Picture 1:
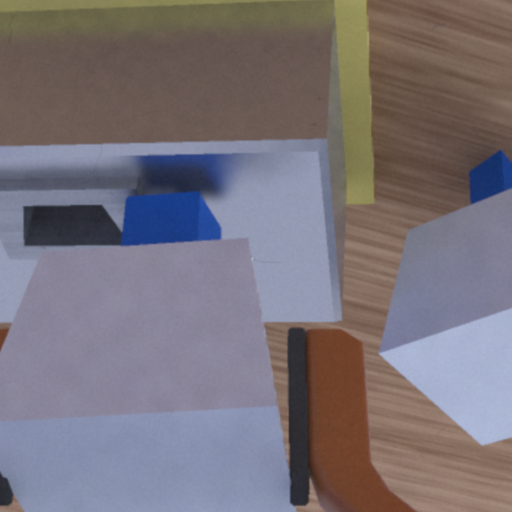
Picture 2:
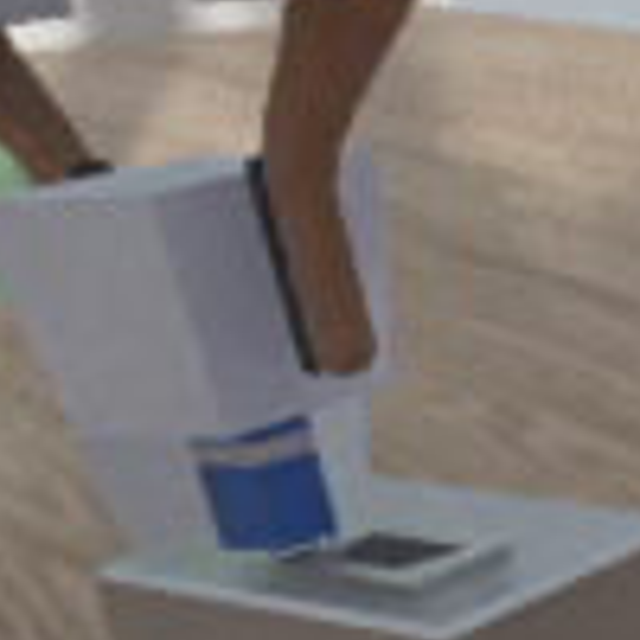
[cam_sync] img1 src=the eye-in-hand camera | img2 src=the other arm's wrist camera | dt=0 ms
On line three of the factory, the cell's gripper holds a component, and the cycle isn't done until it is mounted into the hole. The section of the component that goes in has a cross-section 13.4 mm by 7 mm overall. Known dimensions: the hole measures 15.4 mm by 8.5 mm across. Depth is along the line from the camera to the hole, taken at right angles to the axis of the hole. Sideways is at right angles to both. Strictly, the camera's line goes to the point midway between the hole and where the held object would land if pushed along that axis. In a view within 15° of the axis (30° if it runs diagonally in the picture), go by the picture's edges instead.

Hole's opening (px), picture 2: (391, 551)
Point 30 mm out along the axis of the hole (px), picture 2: (330, 274)
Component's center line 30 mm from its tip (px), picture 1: (153, 406)
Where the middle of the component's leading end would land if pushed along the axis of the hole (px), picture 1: (168, 207)
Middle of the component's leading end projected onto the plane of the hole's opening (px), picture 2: (277, 546)
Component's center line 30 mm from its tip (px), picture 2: (195, 268)
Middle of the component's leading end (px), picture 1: (167, 210)
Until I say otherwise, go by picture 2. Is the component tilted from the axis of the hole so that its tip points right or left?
Right
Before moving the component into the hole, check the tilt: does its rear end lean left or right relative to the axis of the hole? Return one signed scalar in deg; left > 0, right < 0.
3
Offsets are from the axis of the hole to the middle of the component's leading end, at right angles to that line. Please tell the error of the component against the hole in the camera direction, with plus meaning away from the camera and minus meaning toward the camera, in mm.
+8.9 mm
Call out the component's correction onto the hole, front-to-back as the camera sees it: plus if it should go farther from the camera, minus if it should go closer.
-8.9 mm
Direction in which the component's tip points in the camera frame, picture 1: [0.00, -0.78, 0.62]
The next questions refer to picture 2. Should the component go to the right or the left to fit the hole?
It should go to the right.
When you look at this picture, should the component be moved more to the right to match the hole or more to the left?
right
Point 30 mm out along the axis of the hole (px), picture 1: (25, 417)
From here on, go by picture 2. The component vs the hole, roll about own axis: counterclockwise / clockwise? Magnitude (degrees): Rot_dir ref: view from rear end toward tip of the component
0 degrees
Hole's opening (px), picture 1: (69, 225)
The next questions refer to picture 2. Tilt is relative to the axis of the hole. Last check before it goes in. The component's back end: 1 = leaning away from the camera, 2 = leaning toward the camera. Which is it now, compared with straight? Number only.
1
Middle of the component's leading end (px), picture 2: (275, 541)
